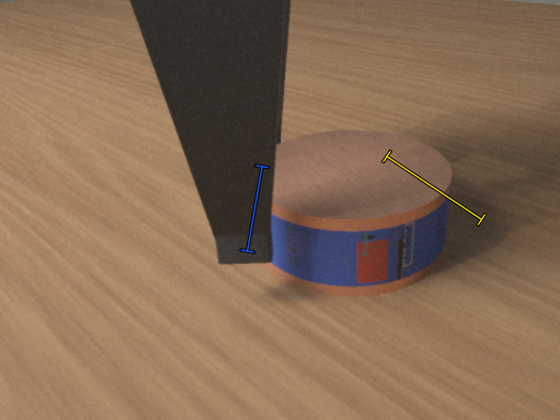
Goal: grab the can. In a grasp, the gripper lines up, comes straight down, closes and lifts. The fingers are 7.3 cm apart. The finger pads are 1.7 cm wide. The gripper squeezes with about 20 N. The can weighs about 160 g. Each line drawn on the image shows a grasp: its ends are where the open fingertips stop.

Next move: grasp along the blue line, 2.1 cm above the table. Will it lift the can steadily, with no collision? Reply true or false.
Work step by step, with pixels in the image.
Open fingertips: [247, 251] and [262, 166]
Way in: clear.
The fingers overlap it by 1.4 cm from their tips.
They meet a corner or a slope.
That's too steep for friction to hold.
Answer: false
